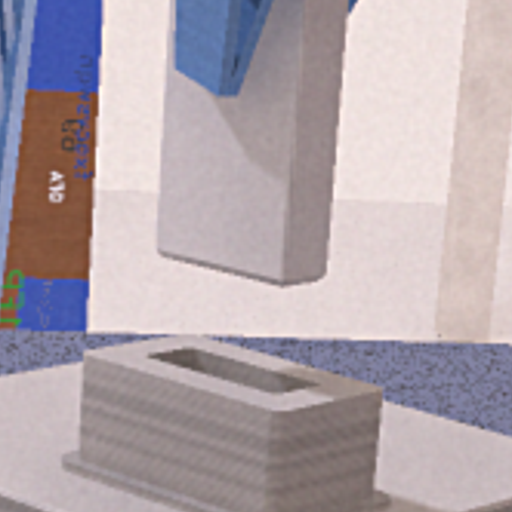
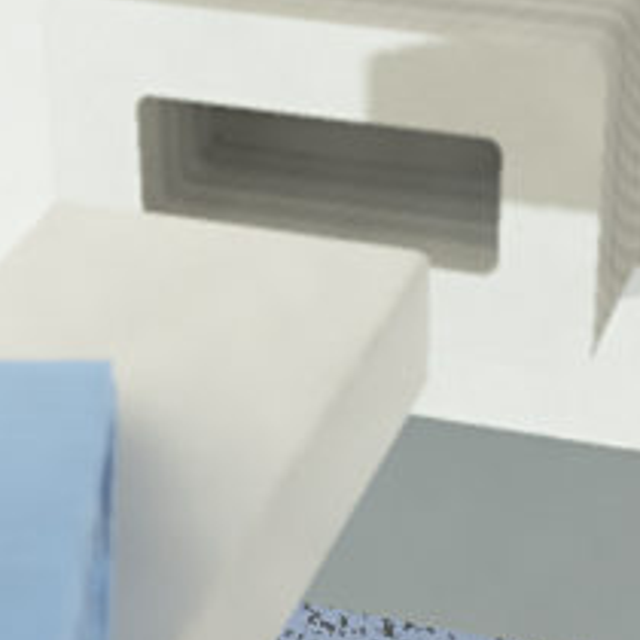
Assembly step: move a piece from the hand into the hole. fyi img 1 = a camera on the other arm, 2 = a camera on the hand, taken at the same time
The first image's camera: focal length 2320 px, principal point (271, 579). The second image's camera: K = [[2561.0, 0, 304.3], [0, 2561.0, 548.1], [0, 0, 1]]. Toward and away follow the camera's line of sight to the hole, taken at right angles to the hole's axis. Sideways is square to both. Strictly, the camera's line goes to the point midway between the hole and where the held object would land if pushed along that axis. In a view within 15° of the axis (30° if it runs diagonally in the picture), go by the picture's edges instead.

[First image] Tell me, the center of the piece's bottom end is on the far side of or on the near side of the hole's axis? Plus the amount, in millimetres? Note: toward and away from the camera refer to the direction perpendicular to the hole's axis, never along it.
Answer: 0.1 mm to the near side
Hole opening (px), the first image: (231, 370)
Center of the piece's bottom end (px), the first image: (238, 269)
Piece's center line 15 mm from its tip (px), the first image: (247, 139)
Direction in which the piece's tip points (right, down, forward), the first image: [-0.07, 0.94, 0.32]
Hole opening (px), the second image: (316, 185)
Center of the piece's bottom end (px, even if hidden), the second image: (243, 284)
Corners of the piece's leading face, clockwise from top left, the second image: (70, 206), (420, 256), (419, 364), (77, 311)
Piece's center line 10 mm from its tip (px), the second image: (173, 378)
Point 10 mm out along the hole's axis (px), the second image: (256, 266)
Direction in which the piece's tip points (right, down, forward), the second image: [0.32, -0.54, 0.78]
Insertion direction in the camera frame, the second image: [0.32, -0.54, 0.78]
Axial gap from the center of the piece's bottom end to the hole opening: 12.0 mm
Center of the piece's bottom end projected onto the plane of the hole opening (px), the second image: (316, 185)
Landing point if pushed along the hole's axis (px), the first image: (231, 370)
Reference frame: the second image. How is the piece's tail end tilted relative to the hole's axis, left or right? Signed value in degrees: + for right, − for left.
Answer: 0
